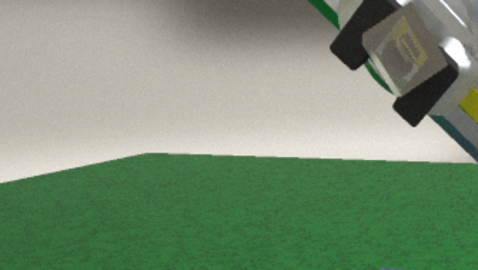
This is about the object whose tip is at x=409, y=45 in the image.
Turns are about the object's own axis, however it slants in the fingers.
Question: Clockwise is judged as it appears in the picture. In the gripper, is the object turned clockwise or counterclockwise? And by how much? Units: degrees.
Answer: Clockwise, 16°

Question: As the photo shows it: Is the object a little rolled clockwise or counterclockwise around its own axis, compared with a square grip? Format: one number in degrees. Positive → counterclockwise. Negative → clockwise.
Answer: -16

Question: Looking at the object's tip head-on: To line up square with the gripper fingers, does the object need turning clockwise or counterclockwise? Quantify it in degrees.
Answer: Counterclockwise, 16°
